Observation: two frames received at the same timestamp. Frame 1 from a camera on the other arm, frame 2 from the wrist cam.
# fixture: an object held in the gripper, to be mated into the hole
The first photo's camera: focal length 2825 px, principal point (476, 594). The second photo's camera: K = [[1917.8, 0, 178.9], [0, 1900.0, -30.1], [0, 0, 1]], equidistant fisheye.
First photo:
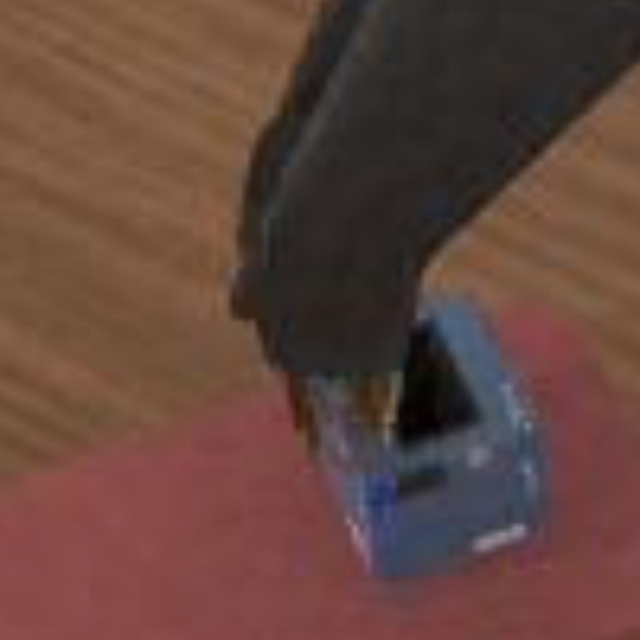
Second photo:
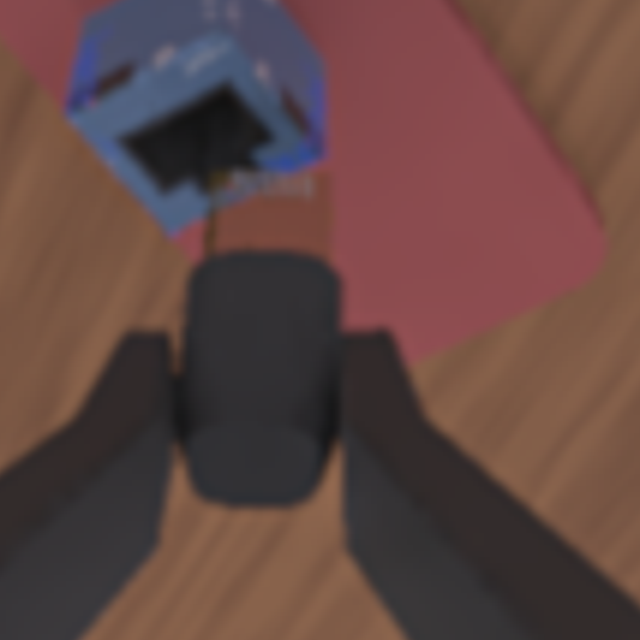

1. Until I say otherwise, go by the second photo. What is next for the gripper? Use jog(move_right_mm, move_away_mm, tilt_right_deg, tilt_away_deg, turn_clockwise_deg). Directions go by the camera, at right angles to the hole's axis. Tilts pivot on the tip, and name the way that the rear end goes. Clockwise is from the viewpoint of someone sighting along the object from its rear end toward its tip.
jog(-7.9, -3.4, 1, -2, -31)
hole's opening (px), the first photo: (417, 384)
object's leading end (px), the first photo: (359, 420)
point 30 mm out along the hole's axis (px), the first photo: (395, 184)
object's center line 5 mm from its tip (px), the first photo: (353, 388)
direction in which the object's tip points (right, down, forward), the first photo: [0.07, 0.54, 0.84]
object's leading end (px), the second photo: (273, 196)
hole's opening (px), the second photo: (195, 139)
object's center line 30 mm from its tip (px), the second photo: (256, 418)
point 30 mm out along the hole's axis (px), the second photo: (177, 343)
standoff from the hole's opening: 4.2 mm
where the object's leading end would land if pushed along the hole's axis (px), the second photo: (274, 170)
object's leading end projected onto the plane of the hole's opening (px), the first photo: (363, 445)
